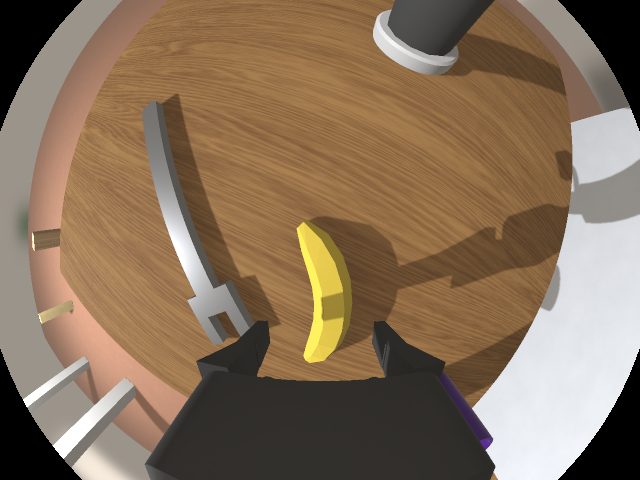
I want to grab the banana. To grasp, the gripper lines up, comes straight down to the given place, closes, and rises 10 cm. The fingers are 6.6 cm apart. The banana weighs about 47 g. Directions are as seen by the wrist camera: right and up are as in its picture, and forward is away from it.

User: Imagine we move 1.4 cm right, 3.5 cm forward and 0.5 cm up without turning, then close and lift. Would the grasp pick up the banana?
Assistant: Yes.

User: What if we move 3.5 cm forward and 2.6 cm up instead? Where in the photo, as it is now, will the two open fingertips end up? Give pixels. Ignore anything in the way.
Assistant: (278, 282) and (363, 282)

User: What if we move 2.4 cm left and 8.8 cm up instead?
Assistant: (231, 193) and (336, 190)

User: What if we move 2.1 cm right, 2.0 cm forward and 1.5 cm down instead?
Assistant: (304, 338) and (391, 335)

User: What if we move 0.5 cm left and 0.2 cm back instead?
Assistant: (261, 332) and (366, 334)

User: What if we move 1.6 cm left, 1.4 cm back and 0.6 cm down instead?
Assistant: (240, 346) and (351, 351)

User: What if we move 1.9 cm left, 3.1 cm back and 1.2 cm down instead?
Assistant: (224, 369) and (347, 378)

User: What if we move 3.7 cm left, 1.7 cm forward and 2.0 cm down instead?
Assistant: (230, 340) and (315, 347)
